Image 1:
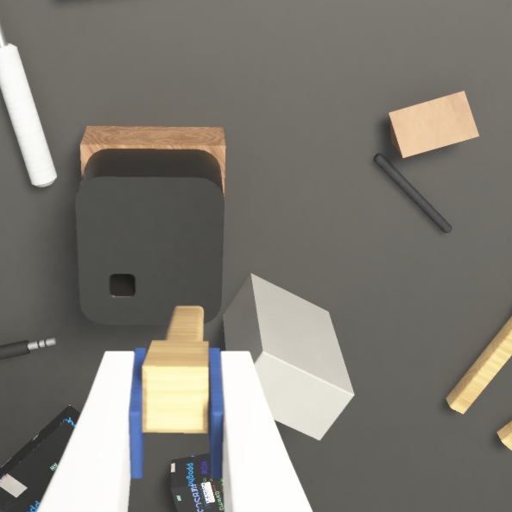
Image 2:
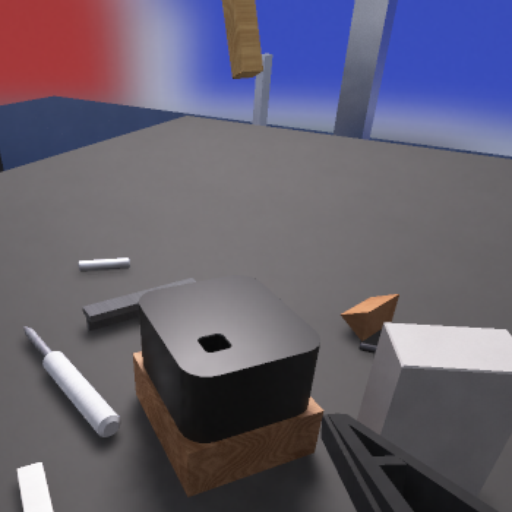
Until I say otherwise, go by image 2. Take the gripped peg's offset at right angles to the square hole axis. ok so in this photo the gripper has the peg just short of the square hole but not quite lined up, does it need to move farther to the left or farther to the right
farther to the left

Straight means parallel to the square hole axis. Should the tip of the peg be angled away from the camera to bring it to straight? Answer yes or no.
yes

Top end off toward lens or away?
away

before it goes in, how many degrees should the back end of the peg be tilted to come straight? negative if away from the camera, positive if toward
+19°

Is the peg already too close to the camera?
No

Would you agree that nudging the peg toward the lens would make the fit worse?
No

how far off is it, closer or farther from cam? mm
farther, 43 mm

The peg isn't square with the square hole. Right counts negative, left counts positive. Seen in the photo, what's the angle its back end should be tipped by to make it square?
-12°

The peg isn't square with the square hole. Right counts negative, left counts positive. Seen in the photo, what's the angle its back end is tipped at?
12°
